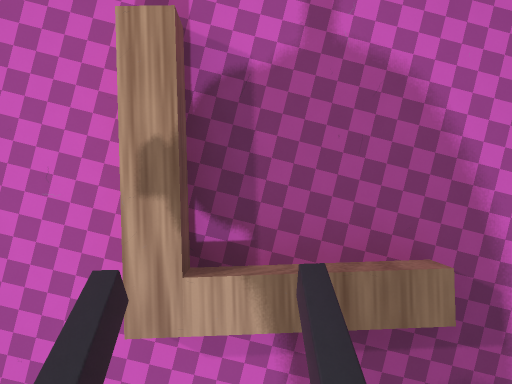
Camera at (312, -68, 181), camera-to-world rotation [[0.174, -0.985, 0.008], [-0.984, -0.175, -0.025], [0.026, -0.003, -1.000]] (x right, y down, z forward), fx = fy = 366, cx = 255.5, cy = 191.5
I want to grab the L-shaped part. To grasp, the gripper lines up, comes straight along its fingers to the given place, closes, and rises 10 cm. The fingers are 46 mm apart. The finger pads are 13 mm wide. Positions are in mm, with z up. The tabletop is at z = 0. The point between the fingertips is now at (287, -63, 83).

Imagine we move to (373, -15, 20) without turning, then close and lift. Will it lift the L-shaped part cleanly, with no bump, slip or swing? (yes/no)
yes
